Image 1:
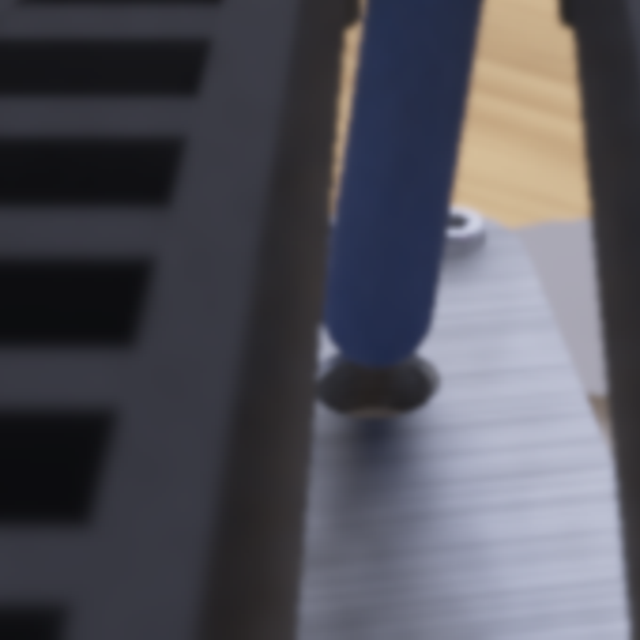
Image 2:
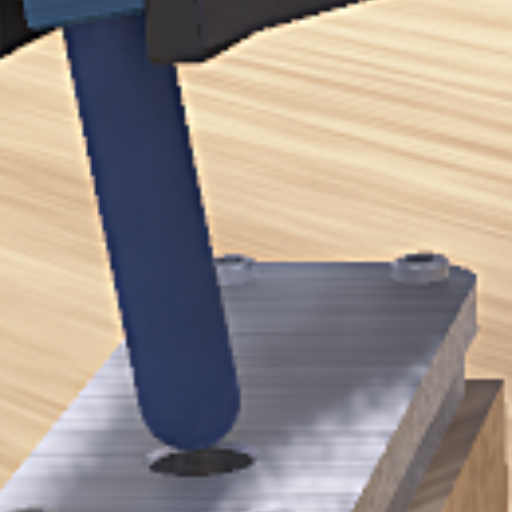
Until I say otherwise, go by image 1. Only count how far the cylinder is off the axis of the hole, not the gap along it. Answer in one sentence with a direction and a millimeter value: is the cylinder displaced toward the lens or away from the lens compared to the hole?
It is displaced 1.2 mm away from the lens.
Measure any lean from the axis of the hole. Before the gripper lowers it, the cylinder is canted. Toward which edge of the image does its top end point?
Right
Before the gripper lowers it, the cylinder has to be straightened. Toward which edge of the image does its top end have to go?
Left
